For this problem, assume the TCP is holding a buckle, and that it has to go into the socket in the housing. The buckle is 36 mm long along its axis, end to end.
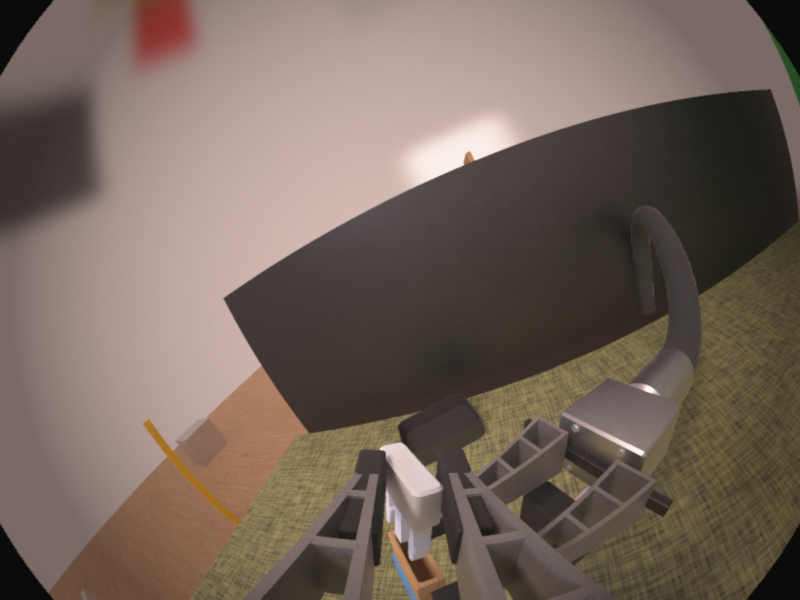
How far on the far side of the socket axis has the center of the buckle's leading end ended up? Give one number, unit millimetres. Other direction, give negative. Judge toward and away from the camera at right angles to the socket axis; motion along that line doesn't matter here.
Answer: 2
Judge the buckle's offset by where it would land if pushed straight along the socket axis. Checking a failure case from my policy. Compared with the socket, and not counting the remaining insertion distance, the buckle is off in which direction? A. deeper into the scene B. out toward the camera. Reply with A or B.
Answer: A
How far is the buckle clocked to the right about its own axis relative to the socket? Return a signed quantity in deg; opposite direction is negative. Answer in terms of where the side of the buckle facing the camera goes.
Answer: 2.7
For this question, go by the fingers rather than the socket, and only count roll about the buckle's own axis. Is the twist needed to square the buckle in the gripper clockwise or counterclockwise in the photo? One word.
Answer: clockwise
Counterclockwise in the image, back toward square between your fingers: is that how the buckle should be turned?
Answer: No
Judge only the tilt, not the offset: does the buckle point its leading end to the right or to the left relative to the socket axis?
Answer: Left
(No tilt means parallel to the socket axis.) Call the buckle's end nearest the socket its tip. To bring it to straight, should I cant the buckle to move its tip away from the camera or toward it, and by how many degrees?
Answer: Tip away from the camera, 7.3°
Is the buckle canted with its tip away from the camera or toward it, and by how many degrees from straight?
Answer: Tip toward the camera, 7.3°
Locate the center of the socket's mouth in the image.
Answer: (414, 554)
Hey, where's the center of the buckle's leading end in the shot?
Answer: (406, 536)
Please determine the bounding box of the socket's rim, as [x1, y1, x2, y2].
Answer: [393, 528, 438, 583]
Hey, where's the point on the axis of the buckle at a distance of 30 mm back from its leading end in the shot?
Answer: (407, 479)
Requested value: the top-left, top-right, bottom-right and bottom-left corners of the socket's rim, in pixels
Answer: (393, 534), (410, 528), (438, 576), (419, 583)
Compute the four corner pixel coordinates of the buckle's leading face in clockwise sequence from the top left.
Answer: (386, 519), (402, 515), (429, 555), (411, 561)
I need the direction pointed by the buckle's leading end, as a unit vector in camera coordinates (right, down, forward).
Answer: [0.00, 1.00, 0.01]
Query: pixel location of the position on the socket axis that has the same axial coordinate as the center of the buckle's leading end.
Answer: (411, 539)
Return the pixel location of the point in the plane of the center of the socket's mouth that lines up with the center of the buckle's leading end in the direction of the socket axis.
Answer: (410, 551)
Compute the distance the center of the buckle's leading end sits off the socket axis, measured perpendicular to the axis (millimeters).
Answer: 2 mm
